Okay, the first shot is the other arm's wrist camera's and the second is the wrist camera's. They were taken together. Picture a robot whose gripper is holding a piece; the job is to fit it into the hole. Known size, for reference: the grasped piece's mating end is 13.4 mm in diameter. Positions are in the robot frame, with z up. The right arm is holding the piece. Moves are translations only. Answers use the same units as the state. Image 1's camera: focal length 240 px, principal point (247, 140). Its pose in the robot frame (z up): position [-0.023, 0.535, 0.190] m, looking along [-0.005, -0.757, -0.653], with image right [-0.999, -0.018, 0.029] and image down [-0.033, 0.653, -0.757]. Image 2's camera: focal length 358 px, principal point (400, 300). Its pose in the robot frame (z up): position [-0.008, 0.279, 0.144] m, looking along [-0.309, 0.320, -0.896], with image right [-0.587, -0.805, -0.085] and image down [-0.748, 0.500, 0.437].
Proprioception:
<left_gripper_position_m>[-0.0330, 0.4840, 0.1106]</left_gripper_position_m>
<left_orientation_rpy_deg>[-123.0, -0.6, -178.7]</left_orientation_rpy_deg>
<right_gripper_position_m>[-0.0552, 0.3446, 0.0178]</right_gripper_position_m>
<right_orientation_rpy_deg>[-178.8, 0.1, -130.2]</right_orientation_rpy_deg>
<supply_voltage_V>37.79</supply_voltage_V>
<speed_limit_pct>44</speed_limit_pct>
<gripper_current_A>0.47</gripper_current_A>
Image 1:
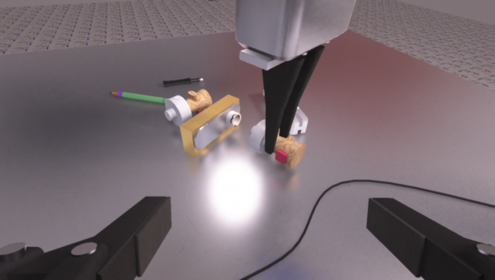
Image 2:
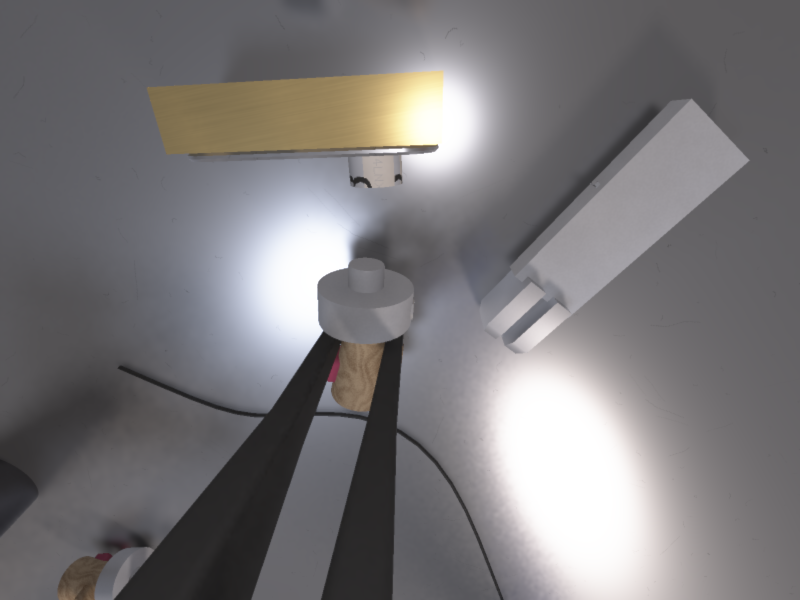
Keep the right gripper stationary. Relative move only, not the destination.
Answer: [0.0000, 0.0000, 0.0000]
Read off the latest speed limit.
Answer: 44%
